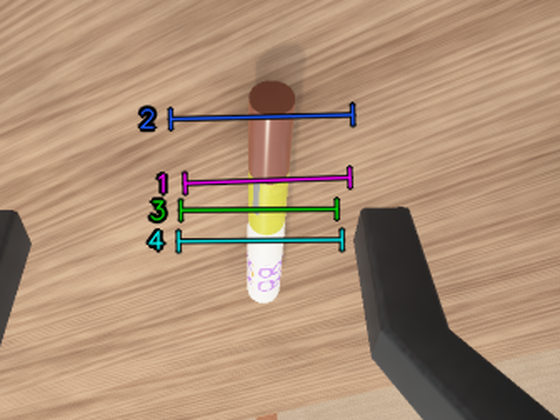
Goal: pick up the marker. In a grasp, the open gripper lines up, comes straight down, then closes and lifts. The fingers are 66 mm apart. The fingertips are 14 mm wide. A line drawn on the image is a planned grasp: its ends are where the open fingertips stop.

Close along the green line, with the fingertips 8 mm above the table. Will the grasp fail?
No.
